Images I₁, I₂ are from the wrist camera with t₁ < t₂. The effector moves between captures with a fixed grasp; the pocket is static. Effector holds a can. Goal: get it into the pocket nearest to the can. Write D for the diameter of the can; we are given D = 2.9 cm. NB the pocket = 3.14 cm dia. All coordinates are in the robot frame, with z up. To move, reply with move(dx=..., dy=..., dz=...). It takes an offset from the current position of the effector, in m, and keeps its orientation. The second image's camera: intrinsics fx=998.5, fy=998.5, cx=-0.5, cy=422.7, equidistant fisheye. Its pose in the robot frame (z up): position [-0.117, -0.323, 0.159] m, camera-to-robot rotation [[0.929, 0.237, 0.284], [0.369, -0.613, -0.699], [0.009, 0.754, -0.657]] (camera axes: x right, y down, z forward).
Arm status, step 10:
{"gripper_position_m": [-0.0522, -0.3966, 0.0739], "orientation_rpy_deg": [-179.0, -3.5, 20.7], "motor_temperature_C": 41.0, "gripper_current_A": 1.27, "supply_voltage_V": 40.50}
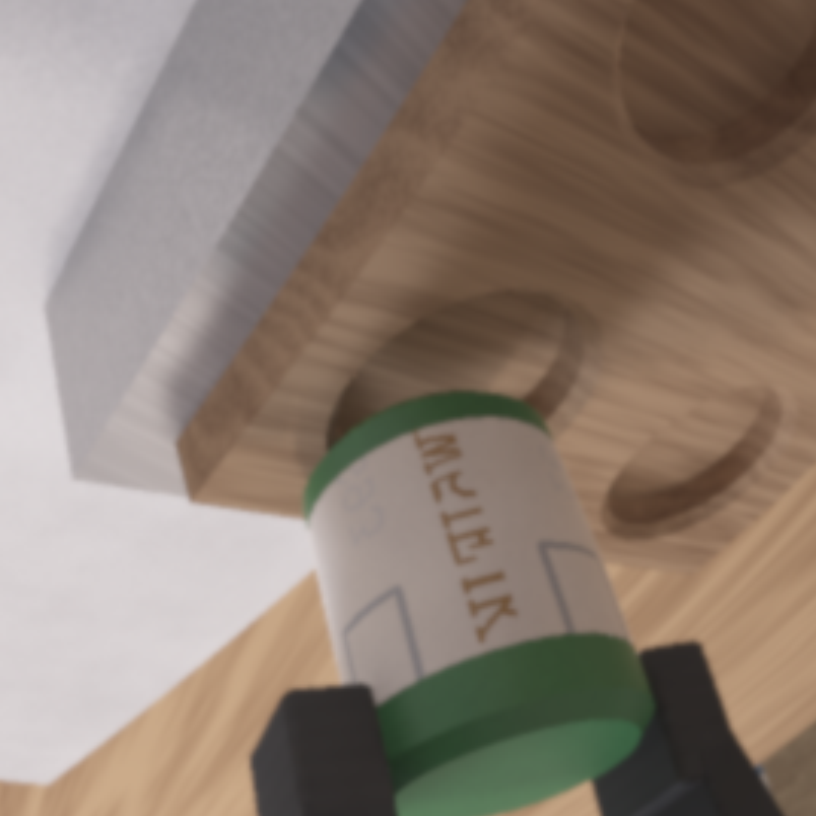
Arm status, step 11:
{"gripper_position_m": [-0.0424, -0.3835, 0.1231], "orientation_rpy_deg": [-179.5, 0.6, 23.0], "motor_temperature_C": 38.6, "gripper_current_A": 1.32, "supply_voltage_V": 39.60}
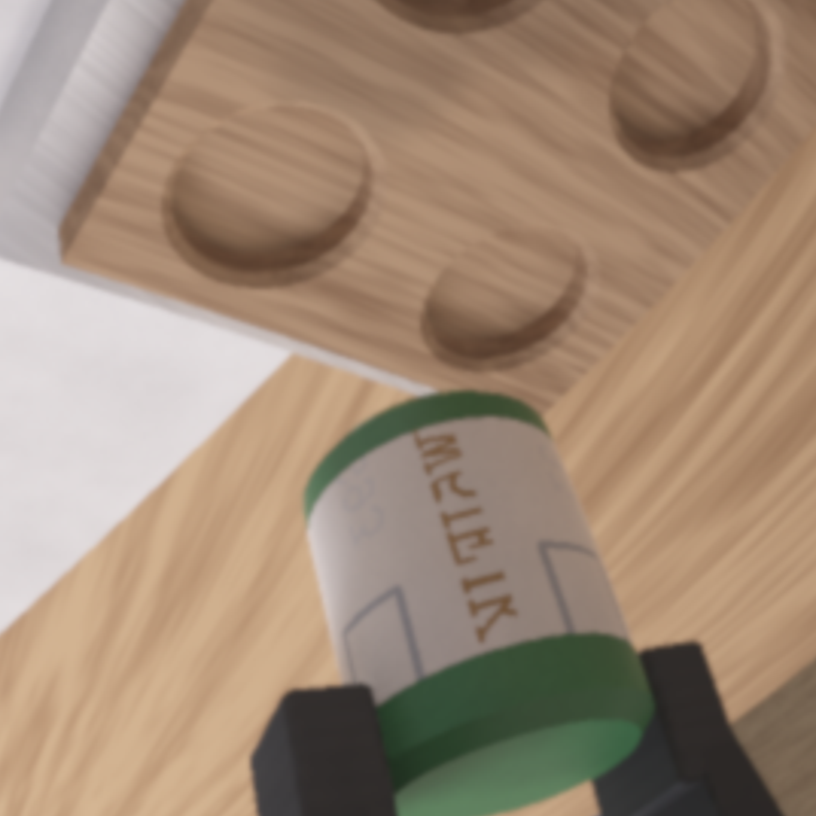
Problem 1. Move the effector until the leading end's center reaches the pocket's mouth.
move(dx=-0.0030, dy=-0.0062, dz=-0.0541)

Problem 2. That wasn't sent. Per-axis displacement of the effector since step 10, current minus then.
[0.0098, 0.0131, 0.0492]
